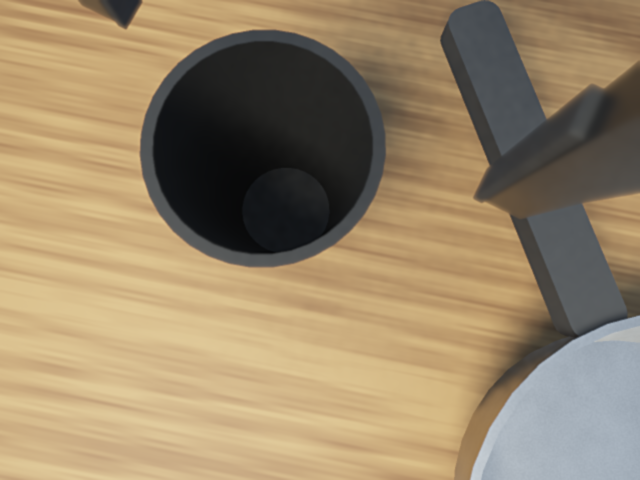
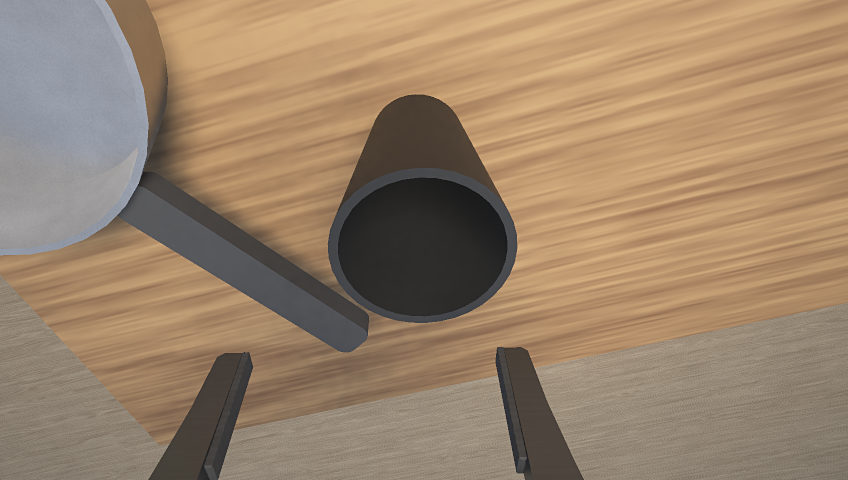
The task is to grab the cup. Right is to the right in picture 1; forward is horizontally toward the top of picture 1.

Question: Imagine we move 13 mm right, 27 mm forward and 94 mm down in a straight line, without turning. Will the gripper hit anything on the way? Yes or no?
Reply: Yes
